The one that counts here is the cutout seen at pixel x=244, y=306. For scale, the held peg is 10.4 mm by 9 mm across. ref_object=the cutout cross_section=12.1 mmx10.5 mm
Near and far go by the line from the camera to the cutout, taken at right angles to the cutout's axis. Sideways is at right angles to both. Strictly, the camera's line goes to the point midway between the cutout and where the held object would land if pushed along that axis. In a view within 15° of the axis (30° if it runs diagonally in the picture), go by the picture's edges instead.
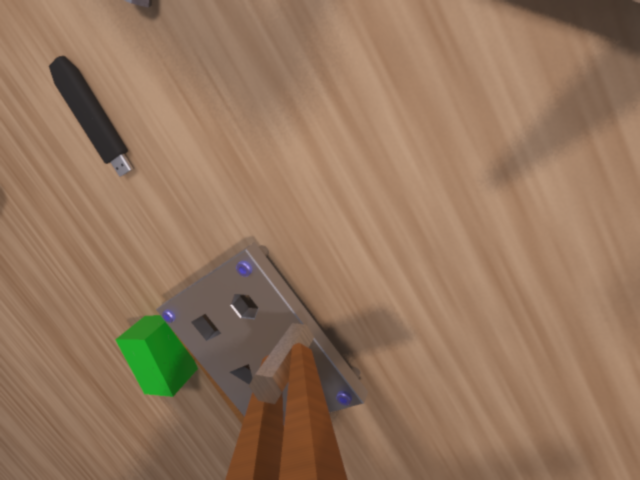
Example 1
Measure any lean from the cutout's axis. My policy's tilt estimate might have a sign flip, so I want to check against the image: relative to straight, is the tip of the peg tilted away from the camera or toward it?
The tip is tilted away from the camera.

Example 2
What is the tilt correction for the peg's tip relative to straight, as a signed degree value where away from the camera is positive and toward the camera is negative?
-7°

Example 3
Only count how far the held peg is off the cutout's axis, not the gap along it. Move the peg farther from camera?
Yes

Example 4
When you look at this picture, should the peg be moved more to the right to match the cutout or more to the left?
left
